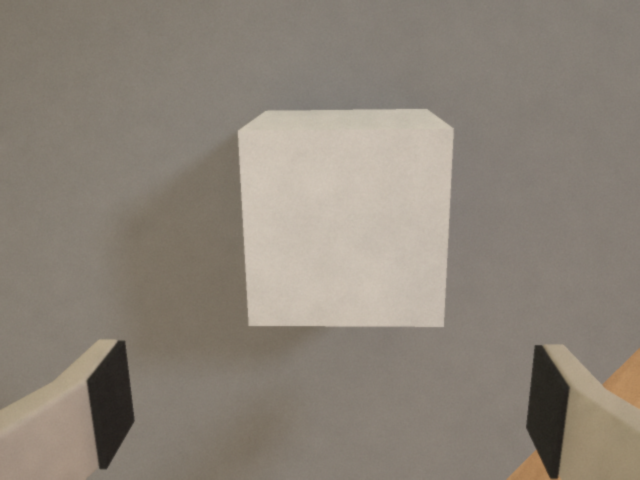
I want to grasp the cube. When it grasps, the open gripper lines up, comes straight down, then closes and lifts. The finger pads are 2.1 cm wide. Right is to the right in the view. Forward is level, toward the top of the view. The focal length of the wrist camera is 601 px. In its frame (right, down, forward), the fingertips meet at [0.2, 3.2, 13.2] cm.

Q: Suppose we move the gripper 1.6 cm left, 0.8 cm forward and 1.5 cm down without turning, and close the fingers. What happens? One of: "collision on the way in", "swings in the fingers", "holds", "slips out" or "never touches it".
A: never touches it

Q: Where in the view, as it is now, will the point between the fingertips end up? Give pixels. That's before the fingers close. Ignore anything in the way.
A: [261, 319]

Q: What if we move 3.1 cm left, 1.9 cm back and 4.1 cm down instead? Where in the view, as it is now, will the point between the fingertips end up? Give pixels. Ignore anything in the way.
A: [228, 363]

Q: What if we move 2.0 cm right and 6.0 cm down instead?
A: [398, 285]

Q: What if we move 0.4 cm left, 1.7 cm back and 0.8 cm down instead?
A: [312, 427]

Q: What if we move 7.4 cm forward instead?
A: [328, 30]
